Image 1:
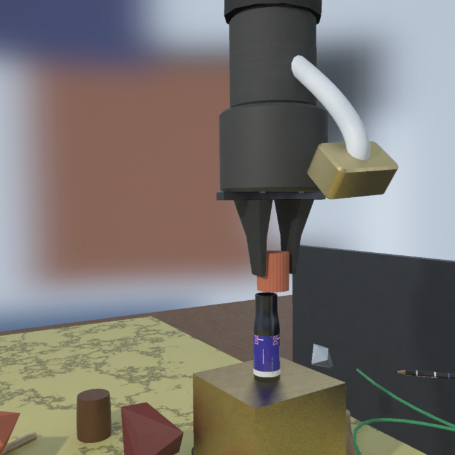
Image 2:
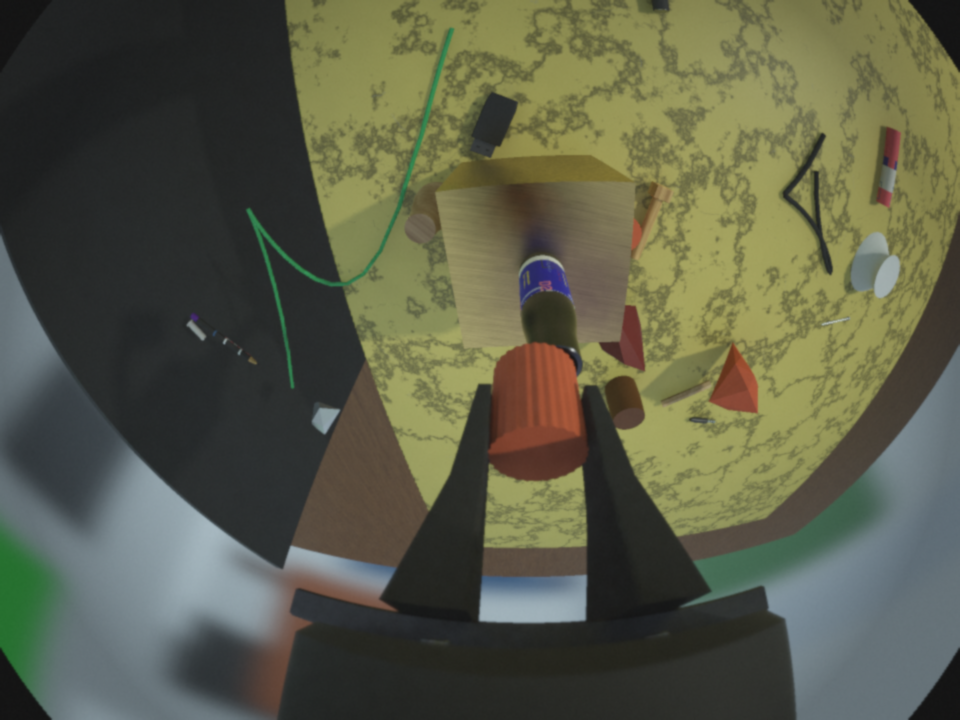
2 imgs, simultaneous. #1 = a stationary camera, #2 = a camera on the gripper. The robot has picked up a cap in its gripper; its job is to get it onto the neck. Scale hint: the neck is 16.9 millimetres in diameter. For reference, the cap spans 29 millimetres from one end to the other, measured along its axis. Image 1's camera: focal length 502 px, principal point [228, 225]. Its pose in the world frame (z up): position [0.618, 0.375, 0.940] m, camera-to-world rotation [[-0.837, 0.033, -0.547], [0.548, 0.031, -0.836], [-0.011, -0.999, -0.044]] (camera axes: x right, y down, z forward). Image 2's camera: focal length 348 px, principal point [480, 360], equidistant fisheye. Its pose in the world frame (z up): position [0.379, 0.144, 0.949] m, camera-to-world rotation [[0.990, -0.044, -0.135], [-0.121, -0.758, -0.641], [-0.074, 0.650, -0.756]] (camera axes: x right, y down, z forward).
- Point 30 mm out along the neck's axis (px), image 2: [565, 450]
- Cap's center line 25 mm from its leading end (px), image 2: [537, 443]
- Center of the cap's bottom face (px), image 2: [534, 375]
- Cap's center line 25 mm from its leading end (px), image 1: [272, 257]
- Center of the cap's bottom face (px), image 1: [273, 289]
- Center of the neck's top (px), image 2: [555, 368]
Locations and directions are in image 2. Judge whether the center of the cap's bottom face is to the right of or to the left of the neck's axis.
Left
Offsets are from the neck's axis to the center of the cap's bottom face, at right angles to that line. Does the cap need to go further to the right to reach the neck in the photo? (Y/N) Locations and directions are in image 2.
Y
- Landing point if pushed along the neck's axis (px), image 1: [273, 293]
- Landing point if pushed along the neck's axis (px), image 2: [533, 369]
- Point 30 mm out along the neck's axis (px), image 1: [265, 254]
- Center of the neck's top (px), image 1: [266, 294]
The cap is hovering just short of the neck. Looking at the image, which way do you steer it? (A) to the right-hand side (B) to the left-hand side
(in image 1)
B
